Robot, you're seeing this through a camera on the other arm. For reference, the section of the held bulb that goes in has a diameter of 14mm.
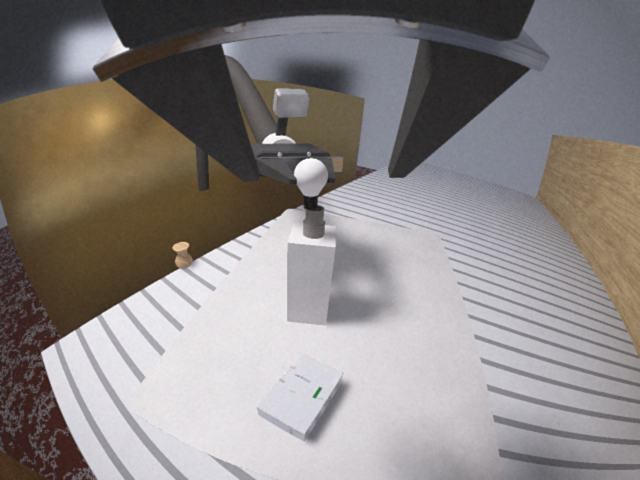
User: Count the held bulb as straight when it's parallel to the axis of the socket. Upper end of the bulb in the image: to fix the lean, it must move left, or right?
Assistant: right
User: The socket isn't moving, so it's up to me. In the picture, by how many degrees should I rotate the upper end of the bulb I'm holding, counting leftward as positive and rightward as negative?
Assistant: -3.3°
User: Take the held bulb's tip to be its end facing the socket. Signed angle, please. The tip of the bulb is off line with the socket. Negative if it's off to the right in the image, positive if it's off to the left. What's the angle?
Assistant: -3.3°
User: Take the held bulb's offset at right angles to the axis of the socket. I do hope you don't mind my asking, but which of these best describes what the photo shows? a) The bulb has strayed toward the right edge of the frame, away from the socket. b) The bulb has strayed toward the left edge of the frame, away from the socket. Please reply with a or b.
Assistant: b
